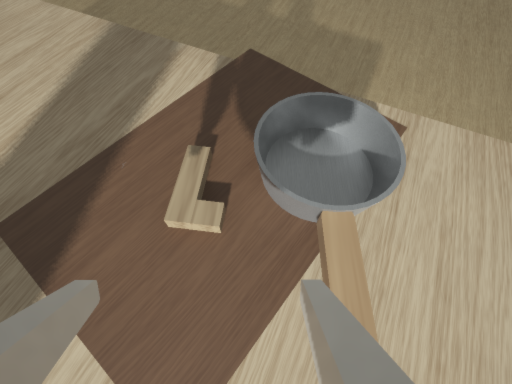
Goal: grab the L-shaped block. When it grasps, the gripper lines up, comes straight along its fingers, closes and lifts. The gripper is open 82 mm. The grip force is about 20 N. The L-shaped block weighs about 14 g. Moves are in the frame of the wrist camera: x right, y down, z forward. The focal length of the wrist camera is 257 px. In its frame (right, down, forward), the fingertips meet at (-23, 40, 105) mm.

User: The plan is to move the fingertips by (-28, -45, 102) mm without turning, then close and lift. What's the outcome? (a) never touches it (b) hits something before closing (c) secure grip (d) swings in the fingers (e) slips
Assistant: c

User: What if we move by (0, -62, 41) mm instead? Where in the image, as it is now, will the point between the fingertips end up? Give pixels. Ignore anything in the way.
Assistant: (215, 152)

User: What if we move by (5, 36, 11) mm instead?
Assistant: (216, 359)

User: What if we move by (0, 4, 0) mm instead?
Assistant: (200, 300)

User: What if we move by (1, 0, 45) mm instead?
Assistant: (219, 259)

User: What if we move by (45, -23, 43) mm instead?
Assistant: (294, 220)
